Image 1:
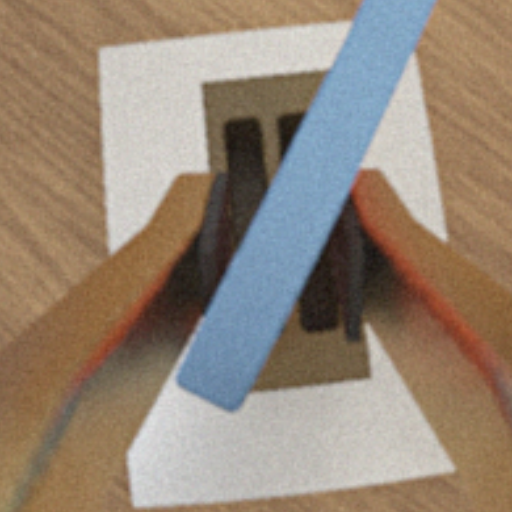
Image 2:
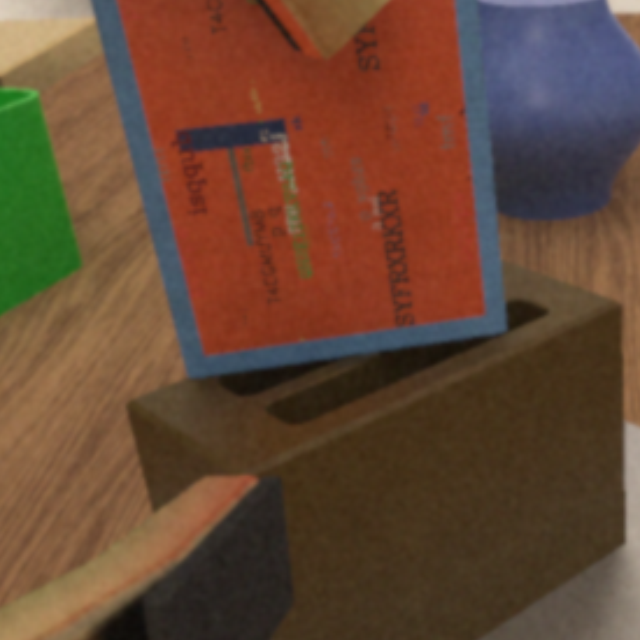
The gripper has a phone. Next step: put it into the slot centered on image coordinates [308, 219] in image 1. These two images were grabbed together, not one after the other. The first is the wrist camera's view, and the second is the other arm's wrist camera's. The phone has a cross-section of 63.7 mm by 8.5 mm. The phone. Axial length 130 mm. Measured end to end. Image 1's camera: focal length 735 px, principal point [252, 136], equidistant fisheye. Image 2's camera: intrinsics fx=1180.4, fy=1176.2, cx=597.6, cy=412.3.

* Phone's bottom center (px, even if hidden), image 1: [279, 252]
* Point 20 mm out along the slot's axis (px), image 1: [312, 206]
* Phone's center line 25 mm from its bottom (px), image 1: [283, 244]
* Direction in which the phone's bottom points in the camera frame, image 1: [-0.01, 0.24, 0.97]
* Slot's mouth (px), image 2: [417, 354]
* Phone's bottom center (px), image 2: [350, 347]
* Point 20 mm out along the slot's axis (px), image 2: [406, 263]
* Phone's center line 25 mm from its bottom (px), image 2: [331, 233]
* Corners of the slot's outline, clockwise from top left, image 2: [258, 406], [517, 296], [554, 310], [294, 426]
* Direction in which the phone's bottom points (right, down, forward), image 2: [0.04, 0.85, 0.53]
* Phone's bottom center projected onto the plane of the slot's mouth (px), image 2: [351, 356]
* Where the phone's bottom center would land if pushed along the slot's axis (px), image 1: [279, 253]
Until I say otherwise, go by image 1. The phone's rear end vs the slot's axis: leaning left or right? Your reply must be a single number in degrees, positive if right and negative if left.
1
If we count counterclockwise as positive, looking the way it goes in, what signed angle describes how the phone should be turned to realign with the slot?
33°
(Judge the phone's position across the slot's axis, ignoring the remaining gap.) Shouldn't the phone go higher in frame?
Yes
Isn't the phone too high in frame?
No
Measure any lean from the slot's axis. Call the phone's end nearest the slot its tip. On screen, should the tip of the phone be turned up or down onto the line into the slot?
down
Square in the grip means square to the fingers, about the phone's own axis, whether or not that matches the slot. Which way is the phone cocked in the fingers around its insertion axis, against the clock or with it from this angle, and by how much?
With the clock, 27°
